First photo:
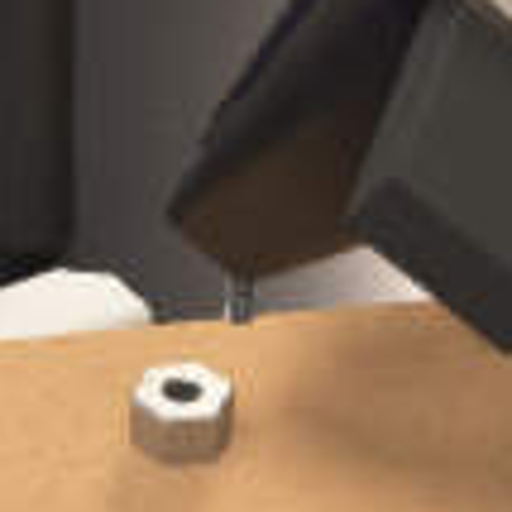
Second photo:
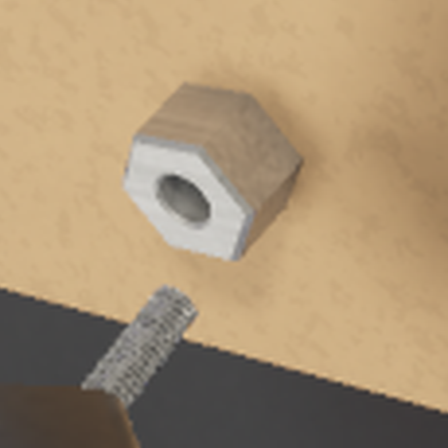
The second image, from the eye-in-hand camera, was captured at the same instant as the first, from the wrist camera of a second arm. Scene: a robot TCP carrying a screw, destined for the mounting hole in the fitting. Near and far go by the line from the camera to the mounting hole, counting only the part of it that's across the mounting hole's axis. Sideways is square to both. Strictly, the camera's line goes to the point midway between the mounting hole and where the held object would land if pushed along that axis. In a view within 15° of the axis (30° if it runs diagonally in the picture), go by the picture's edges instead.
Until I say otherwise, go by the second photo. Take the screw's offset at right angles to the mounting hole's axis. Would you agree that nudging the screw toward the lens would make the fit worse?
Yes
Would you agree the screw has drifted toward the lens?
Yes
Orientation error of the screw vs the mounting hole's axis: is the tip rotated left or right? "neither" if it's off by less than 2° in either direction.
left
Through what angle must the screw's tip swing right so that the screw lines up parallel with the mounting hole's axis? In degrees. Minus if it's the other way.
4
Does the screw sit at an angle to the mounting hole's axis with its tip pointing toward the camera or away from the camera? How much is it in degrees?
toward, 5°
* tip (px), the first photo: (240, 316)
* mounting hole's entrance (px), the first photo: (182, 390)
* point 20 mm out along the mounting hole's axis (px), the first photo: (186, 223)
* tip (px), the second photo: (178, 301)
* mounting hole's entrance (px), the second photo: (183, 201)
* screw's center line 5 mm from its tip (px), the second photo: (131, 362)
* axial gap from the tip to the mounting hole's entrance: 8.3 mm
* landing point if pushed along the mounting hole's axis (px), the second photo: (254, 216)
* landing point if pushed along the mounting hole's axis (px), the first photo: (237, 384)
